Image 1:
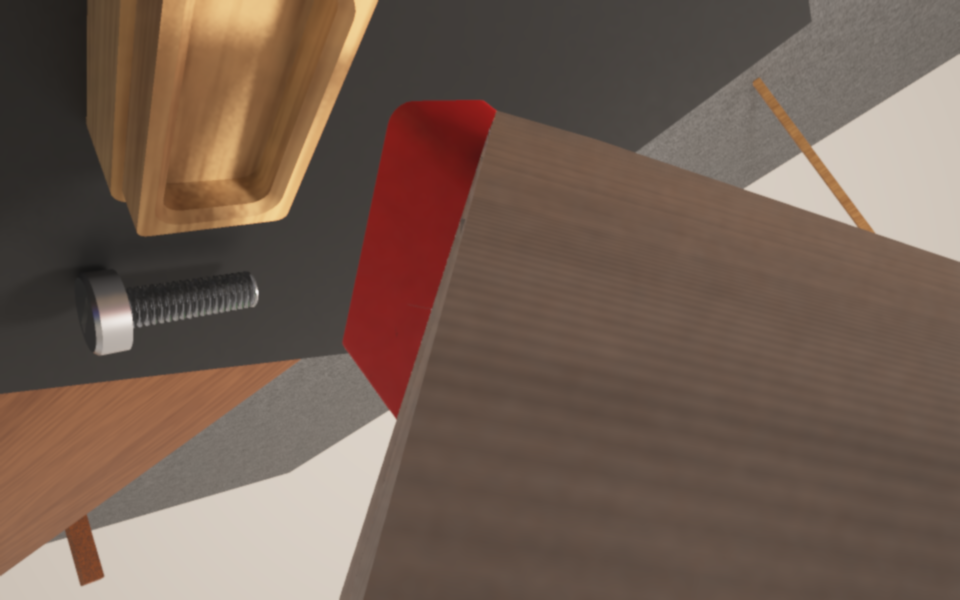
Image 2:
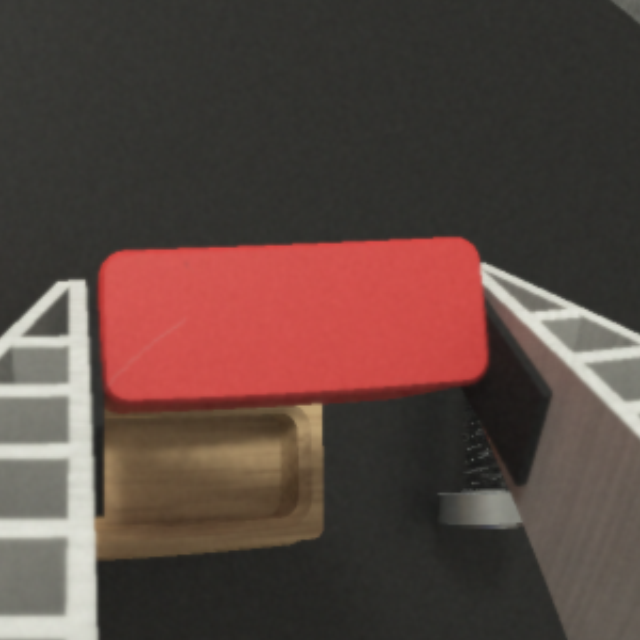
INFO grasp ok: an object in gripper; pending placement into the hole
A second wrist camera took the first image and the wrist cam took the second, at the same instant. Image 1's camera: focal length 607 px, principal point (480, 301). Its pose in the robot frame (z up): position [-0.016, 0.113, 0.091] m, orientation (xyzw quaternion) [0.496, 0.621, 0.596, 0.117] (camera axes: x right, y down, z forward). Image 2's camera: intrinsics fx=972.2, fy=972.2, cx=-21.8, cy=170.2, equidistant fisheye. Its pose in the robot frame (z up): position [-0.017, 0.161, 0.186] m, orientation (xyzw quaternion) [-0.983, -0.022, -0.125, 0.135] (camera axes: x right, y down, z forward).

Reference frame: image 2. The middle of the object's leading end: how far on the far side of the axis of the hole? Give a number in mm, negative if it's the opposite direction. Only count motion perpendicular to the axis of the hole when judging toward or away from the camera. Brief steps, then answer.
Image 2: leading end at (255, 347), hole at (183, 471)
Image 1: leading end at (408, 235), hole at (245, 124)
Let g be the gap along the axis, d the offset away from image 2's camera, and s the offset downward in image 2
s ≈ -21.1 mm
In image 2 it looks 10.7 mm out along the axis: 0.45 g + 0.89 d + 0.11 s = 10.7
In image 1 it looks 26.8 mm out along the axis: 0.79 g + 0.56 d - 0.25 s = 26.8
Solving: g = 26.3 mm, d = 1.3 mm
Answer: 1.3
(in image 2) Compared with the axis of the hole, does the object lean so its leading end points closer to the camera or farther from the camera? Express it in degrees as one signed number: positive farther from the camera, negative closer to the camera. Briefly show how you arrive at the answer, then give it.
Leading end at (255, 347)
30 mm back along its center line: (294, 324)
If it were straight, that would be at (363, 324)
The difference has a component of 61.4 px closer to the camera
At about 5.84 px/mm, that's 61.4 / 5.84 = 10.5 mm
Its rear end leans asin(10.5 / 30) = 20° that way, so its leading end points farther from the camera
Answer: 20
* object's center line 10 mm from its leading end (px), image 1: (439, 268)
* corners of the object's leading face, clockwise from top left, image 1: (393, 103), (488, 101), (419, 324), (341, 347)
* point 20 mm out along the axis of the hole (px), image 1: (287, 219)
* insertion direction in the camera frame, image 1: [-0.45, -0.86, 0.26]
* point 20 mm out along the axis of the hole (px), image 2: (236, 473)
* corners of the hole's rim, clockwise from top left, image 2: (47, 417), (302, 412), (304, 516), (47, 533)
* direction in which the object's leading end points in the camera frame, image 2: [0.10, 0.28, 0.96]
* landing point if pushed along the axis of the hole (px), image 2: (185, 360)
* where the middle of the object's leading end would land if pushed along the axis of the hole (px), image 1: (353, 123)
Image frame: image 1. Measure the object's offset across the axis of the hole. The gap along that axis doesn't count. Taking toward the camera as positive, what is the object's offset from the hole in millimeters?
-11.7 mm
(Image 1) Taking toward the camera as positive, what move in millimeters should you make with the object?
11.7 mm
